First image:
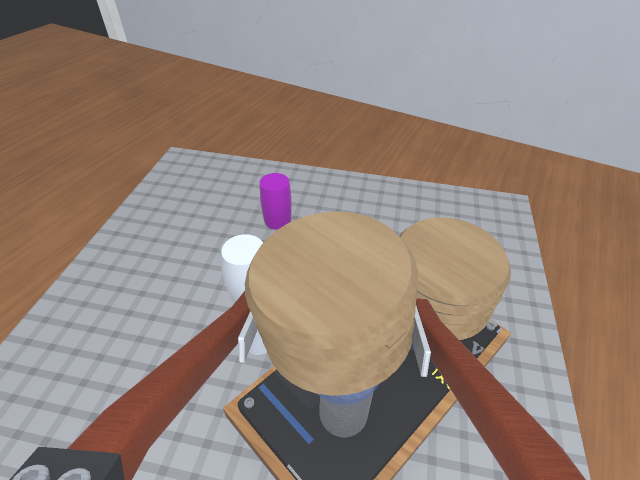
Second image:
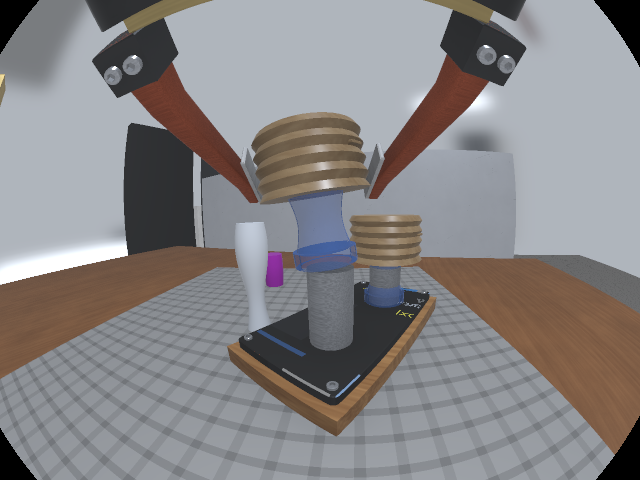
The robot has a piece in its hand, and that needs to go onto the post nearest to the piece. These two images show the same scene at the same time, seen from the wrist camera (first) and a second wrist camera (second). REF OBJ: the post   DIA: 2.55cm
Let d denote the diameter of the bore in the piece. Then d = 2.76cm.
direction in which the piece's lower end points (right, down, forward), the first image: [0.11, 0.70, 0.71]
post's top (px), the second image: (330, 266)
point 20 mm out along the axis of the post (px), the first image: (351, 349)
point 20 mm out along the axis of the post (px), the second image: (329, 229)
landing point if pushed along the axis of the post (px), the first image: (344, 370)
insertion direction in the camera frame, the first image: [-0.02, 0.70, 0.71]
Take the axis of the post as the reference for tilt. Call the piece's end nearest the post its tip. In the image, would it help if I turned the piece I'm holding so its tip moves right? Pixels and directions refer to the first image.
No
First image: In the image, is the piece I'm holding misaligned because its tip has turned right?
Yes
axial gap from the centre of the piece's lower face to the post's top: 2.3 mm
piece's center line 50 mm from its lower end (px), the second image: (311, 168)
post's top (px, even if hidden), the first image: (348, 372)
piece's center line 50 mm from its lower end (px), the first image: (334, 301)
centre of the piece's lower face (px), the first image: (344, 368)
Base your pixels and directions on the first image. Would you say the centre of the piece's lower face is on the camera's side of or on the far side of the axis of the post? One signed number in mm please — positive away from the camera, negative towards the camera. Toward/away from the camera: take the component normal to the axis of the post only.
0.3
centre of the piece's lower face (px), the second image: (326, 262)
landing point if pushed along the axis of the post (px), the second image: (326, 266)
